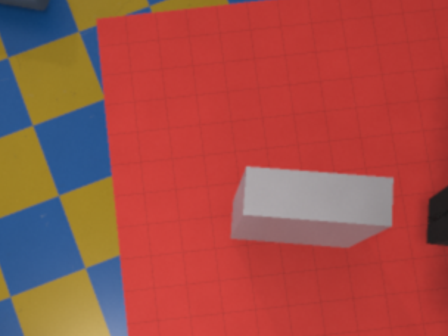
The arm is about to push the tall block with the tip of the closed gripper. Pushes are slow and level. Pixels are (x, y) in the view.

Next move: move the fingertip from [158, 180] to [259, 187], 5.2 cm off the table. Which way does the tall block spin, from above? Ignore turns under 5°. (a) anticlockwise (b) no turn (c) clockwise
b
